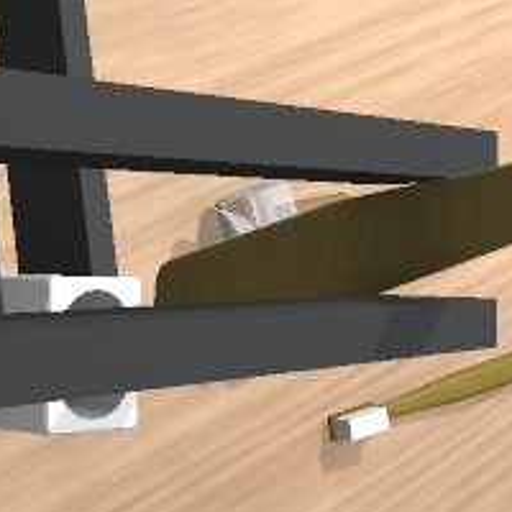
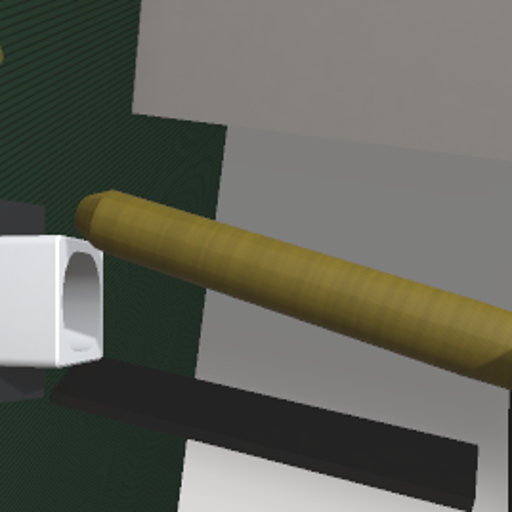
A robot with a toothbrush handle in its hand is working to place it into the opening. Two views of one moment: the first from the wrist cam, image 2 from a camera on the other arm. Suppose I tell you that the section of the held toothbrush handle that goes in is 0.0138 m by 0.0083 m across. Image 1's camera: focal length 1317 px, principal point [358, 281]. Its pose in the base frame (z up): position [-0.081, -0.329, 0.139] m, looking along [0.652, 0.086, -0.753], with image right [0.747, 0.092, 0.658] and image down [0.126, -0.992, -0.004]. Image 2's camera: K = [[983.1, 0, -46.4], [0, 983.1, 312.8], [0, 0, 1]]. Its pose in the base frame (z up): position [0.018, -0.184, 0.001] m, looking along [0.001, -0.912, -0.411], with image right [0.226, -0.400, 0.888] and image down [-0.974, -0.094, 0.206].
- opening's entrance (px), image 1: [95, 354]
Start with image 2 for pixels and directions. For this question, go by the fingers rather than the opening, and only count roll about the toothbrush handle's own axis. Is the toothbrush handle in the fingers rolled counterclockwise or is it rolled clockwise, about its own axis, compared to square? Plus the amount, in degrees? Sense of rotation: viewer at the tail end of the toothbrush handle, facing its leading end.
clockwise, 8 degrees
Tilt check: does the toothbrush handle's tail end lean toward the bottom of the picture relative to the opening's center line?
yes
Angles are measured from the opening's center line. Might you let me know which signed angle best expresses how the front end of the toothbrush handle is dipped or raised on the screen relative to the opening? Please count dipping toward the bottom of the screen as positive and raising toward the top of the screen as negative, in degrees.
-18°
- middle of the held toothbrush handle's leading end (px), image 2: [88, 215]
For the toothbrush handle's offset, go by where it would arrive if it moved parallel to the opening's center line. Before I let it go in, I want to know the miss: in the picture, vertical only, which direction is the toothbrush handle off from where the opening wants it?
Up
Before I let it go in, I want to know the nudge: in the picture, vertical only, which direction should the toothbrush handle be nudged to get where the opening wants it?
Down
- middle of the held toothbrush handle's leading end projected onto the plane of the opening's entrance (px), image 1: [154, 303]
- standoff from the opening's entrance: 3 mm
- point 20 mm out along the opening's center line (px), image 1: [187, 362]
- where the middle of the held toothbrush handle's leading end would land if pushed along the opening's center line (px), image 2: [67, 216]
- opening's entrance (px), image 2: [82, 301]
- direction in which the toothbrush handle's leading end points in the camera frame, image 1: [-0.55, 0.14, 0.82]
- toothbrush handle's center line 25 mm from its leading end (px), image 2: [255, 269]
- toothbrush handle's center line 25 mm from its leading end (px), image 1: [242, 282]
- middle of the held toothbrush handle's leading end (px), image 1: [168, 304]
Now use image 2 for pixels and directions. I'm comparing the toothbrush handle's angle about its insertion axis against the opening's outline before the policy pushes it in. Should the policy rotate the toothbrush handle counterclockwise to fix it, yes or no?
Yes.
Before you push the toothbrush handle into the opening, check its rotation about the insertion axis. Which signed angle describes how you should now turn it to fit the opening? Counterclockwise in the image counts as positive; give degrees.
+7°
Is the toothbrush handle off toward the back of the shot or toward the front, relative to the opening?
Toward the front
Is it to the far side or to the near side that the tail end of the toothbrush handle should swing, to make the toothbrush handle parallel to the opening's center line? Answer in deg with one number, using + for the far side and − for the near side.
+10
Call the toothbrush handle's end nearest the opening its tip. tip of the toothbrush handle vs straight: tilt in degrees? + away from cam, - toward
+10°
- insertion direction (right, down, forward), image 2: [-0.92, -0.01, 0.40]
